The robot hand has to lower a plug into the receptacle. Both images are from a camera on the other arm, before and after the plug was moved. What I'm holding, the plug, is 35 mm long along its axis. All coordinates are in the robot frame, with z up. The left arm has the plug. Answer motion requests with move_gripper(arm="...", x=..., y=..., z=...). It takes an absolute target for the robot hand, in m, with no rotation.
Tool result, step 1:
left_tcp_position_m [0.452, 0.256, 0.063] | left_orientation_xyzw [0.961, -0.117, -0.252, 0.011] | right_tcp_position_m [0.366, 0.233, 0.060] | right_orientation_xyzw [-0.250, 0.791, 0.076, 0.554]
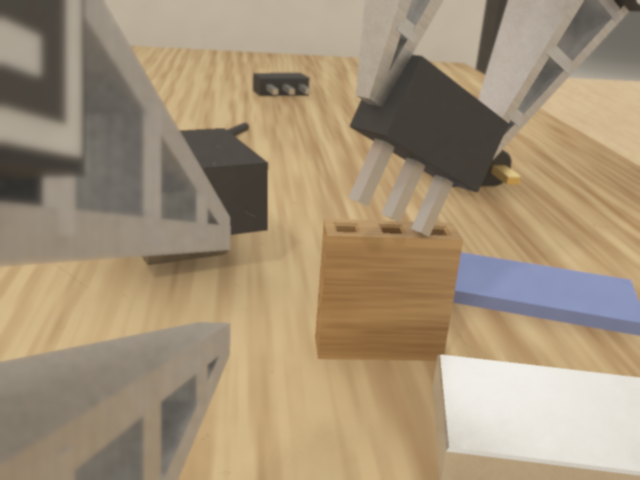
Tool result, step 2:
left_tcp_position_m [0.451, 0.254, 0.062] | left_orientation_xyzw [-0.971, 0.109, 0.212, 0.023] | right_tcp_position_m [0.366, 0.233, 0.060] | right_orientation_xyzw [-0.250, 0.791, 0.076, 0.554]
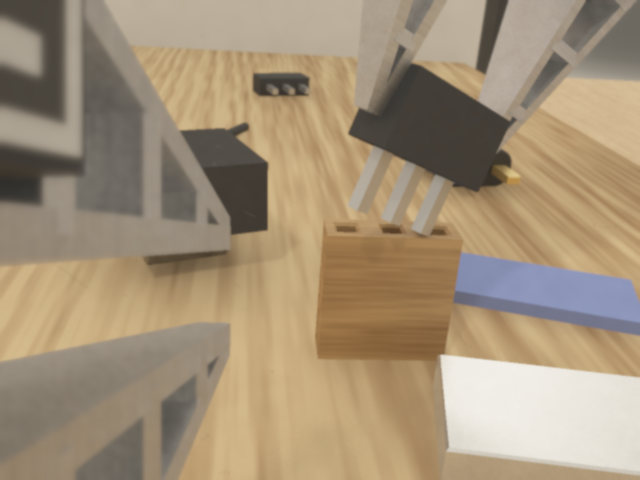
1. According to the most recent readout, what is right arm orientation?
[-0.250, 0.791, 0.076, 0.554]

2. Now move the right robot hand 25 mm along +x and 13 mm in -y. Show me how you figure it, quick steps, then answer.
Now at [0.366, 0.233, 0.060]
Move by [0.025, -0.013, 0.000]
x: 0.366 + 0.025 = 0.391
y: 0.233 - 0.013 = 0.220
z: 0.060 + 0.000 = 0.060
Final answer: move_gripper(arm="right", x=0.391, y=0.220, z=0.060)

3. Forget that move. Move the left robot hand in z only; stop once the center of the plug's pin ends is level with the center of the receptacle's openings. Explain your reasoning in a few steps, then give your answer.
Now at [0.451, 0.254, 0.062]
Move by [0.000, 0.000, -0.006]
x: 0.451 + 0.000 = 0.451
y: 0.254 + 0.000 = 0.254
z: 0.062 - 0.006 = 0.056
Final answer: move_gripper(arm="left", x=0.451, y=0.254, z=0.056)
